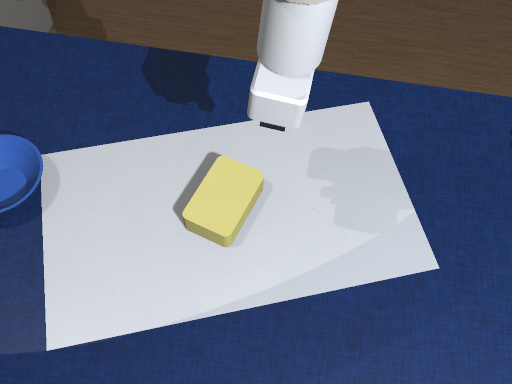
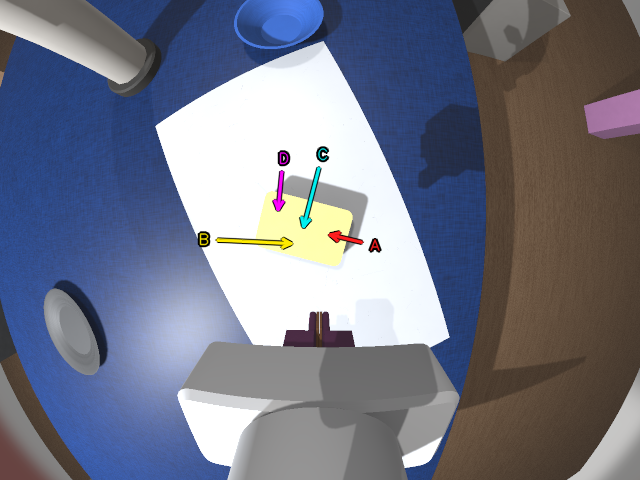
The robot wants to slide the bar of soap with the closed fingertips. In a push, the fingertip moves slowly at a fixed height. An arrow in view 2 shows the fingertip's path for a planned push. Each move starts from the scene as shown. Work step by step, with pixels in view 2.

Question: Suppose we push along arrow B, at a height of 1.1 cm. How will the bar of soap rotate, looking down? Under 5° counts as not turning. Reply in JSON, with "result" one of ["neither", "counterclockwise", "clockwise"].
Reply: Center of mass: (303, 227)
Path: (217, 240) to (290, 243)
Looking along the push, its line passes 1.8 cm right of the center of mass.
Pushing on the right turns it counterclockwise.
Answer: {"result": "counterclockwise"}

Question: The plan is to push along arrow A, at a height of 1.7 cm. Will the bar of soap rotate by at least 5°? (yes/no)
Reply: Center of mass: (303, 227)
Path: (361, 242) to (330, 234)
Looking along the push, its line passes 0.1 cm left of the center of mass.
That leaves almost no lever to turn it.
Answer: no
